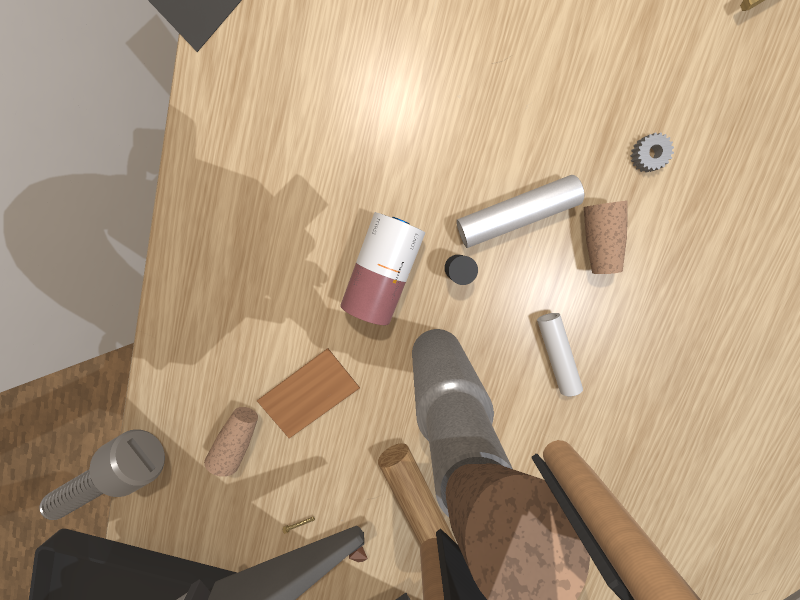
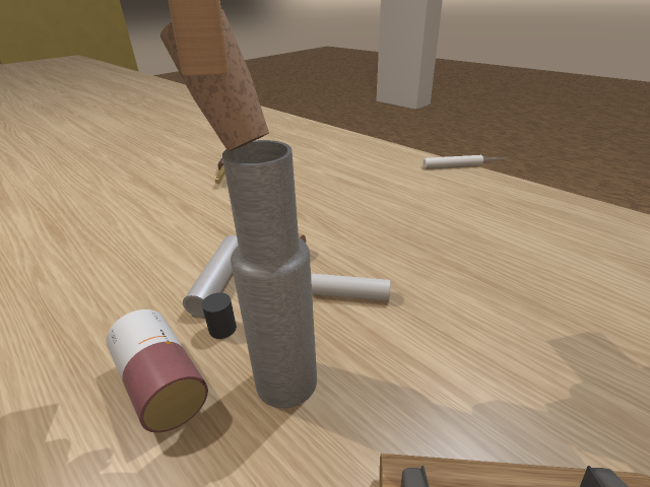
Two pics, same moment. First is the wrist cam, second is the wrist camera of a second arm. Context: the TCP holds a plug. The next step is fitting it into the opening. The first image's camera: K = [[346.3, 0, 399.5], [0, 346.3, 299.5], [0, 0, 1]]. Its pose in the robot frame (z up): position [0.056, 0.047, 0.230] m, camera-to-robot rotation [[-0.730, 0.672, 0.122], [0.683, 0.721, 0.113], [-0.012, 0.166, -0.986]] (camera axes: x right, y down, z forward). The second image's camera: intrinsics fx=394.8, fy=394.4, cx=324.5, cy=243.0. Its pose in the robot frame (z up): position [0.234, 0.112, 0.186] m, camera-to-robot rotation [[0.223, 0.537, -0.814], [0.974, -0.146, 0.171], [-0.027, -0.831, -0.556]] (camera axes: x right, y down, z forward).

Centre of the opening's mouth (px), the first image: [476, 489]
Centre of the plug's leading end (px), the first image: [473, 494]
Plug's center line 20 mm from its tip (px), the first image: [492, 512]
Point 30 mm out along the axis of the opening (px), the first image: [504, 584]
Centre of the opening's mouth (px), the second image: [257, 151]
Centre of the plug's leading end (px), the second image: [248, 142]
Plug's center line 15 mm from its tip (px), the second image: [229, 102]
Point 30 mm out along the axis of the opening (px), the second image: [246, 64]
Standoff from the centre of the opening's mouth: 4 mm
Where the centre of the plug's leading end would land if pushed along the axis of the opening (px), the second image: [250, 152]
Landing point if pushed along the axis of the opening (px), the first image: [470, 484]
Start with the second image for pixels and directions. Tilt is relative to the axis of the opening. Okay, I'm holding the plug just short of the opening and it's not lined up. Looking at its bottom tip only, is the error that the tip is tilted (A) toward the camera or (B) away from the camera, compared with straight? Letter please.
A
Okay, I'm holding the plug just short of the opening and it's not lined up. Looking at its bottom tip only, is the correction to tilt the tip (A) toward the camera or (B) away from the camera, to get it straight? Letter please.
B
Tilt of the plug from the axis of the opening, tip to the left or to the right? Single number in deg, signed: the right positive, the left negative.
18
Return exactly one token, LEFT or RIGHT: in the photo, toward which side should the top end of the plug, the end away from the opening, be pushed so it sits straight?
RIGHT
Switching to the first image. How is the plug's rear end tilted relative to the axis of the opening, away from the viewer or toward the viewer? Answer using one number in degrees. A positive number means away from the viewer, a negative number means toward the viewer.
-26
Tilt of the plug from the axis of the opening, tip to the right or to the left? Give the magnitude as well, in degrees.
Left, 10°
